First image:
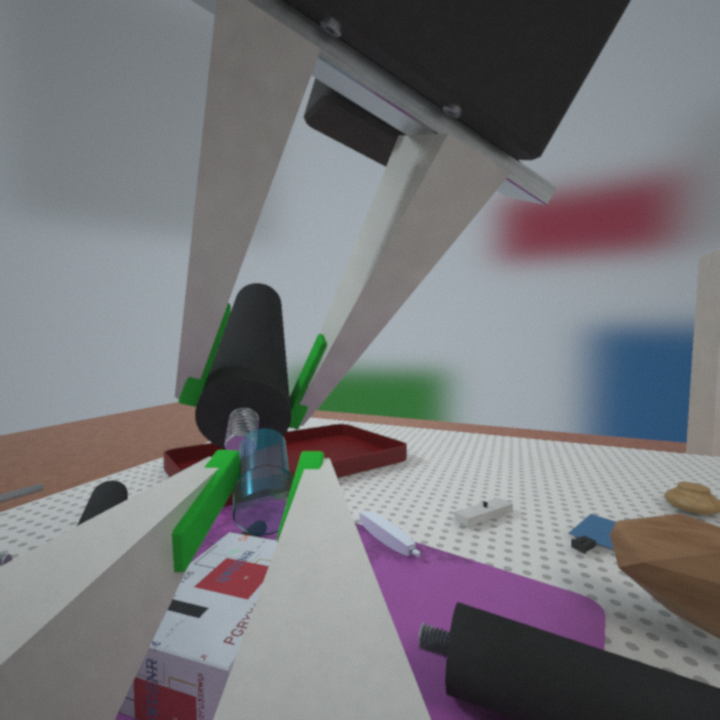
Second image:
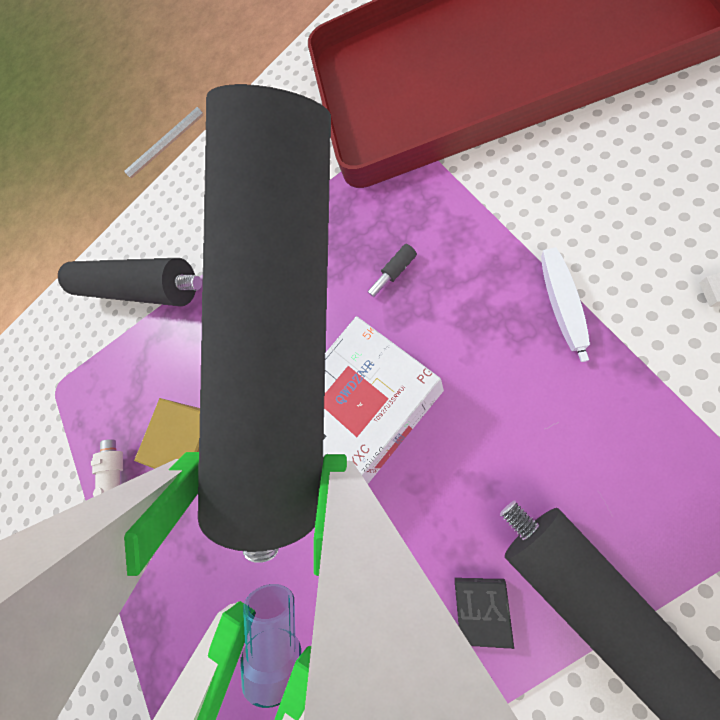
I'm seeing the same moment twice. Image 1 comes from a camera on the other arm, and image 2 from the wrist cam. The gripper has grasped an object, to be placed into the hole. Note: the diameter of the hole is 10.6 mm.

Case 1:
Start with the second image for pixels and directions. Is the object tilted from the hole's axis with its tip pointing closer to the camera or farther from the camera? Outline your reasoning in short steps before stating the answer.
If it were straight, the object would be seen about 53° from end-on
It's seen about 49° from end-on
Its tail end leans 53 - 49 = 4° closer to the camera, so its tip points farther from the camera
Answer: farther
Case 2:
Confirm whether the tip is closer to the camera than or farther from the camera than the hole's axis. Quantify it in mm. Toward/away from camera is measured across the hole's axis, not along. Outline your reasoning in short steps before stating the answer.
The second image: tip at (261, 550), hole at (269, 601)
The first image: tip at (240, 446), hole at (262, 444)
Let g be the gap along the axis, d the offset away from the second image's camera, and s the offset to the right in the second image
s ≈ -1.5 mm
In the second image it looks 12.6 mm out along the axis: 0.73 g + 0.68 d + 0.01 s = 12.6
In the first image it looks 0.2 mm out along the axis: 0.67 g - 0.61 d - 0.42 s = 0.2
Solving: g = 8.2 mm, d = 9.7 mm
Answer: 9.7 mm farther
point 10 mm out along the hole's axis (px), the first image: (261, 423)
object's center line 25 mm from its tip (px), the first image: (246, 397)
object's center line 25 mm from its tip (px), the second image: (262, 470)
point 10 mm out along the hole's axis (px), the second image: (267, 568)
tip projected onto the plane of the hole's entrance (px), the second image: (262, 575)
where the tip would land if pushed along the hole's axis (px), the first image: (240, 465)
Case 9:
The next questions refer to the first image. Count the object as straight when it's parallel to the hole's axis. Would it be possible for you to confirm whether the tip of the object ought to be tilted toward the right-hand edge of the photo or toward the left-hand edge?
It ought to be tilted toward the right-hand edge.
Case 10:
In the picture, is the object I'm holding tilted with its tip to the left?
Yes
